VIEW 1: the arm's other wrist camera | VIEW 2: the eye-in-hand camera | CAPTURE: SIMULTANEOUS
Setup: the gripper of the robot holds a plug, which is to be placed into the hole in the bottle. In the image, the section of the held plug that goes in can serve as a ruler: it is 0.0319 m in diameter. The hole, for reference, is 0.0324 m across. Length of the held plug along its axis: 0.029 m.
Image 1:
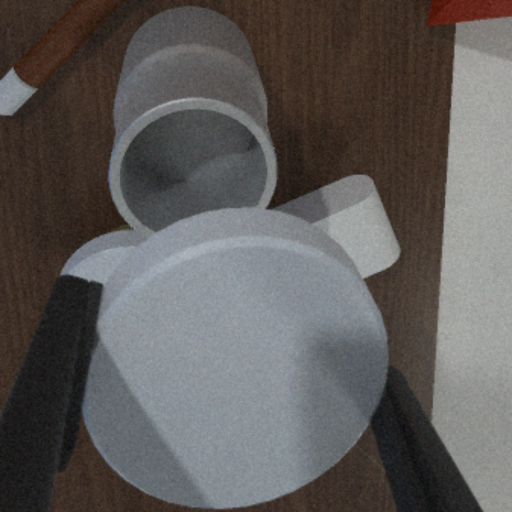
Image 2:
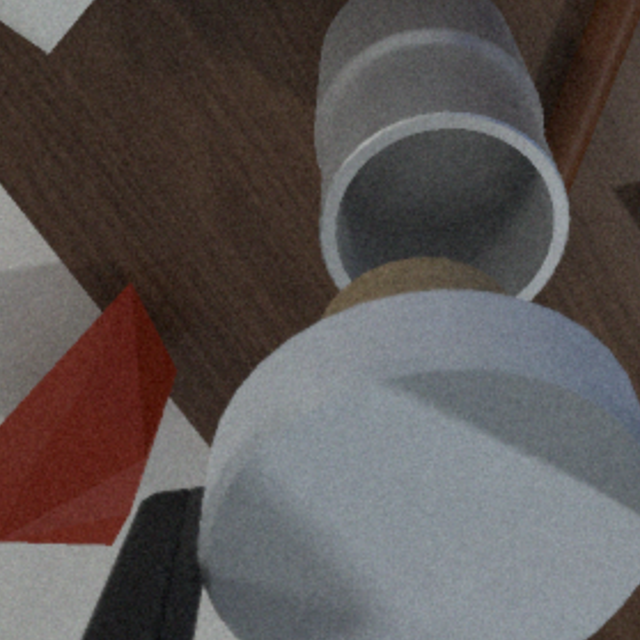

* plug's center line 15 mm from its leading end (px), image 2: (429, 438)
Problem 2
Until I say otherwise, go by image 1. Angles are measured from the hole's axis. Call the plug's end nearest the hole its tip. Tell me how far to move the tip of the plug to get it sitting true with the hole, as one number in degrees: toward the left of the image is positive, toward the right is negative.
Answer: -2°
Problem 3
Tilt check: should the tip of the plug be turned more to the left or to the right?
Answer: right
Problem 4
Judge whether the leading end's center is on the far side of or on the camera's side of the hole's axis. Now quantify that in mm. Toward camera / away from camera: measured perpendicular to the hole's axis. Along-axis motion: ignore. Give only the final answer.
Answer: 4.1 mm to the far side
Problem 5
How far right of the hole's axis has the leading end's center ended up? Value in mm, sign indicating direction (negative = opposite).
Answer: 4.3
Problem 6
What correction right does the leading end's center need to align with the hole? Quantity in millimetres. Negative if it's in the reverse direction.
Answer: -4.3
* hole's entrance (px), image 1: (194, 176)
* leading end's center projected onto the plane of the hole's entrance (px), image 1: (214, 190)
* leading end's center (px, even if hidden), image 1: (223, 273)
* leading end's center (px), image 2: (419, 343)
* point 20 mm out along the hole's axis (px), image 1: (196, 227)
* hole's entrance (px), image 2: (446, 229)
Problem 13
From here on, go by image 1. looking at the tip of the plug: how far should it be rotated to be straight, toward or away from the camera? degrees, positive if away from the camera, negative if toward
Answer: -5°
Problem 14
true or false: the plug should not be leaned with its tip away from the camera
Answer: true
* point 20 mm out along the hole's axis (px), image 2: (459, 305)
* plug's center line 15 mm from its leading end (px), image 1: (231, 323)
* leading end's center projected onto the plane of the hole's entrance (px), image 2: (407, 222)
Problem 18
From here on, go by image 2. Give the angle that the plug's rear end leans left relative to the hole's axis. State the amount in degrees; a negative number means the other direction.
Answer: 0
